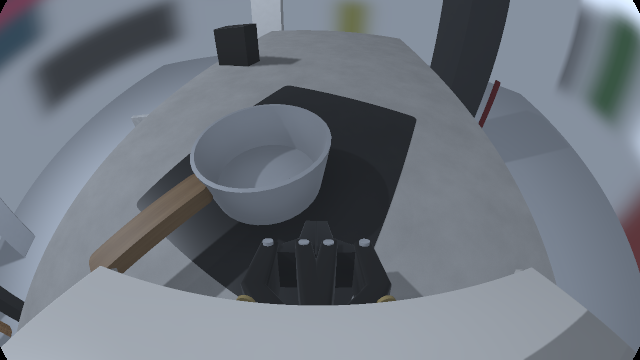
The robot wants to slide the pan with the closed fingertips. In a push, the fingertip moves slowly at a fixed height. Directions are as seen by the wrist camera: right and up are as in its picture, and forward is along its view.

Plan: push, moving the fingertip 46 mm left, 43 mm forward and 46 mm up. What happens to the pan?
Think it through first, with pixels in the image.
The push goes from (316, 235) to (257, 160).
In the image, it goes mostly up.
The center of mass is at (256, 169). Projected to the push's height, it's at (251, 151).
The push's line passes through the center of mass.
Pushing up, through the center of mass, slides it with almost no turn.
Answer: It slides along with almost no turn.
